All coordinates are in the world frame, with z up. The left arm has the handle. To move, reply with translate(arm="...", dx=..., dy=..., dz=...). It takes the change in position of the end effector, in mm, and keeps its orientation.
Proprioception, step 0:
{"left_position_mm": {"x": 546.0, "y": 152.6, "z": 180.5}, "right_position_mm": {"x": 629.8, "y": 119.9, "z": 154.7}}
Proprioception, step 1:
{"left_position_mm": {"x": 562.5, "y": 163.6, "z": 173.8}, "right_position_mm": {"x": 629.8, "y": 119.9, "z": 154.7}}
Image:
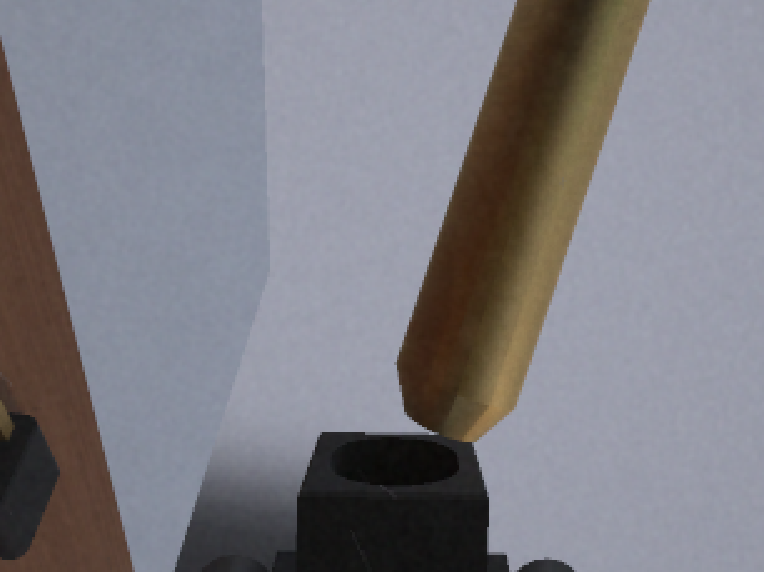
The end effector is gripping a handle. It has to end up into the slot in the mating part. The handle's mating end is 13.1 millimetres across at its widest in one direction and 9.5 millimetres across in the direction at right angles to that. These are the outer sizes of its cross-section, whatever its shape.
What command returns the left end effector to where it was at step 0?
translate(arm="left", dx=-16.5, dy=-11.0, dz=6.7)
